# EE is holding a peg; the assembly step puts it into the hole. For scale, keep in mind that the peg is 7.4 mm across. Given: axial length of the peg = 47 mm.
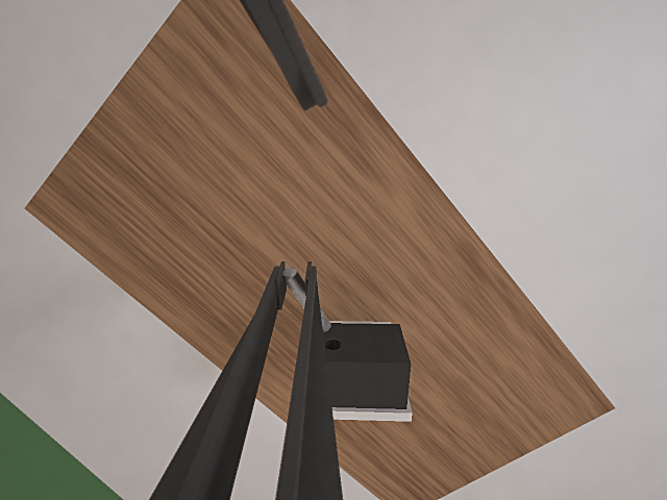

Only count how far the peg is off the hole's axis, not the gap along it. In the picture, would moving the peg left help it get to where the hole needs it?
No
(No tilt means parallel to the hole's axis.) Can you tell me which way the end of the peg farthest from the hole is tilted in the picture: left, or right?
Left
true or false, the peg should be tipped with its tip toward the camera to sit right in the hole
true
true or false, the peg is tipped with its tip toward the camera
false
